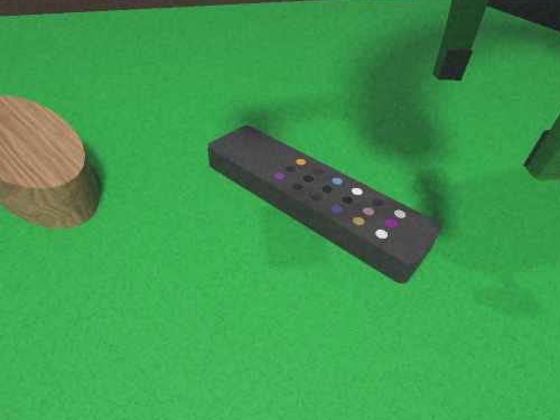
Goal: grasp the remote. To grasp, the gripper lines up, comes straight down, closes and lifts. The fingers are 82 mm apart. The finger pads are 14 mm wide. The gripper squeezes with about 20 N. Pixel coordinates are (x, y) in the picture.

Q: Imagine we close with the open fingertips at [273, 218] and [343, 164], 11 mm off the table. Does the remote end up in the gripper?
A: Yes
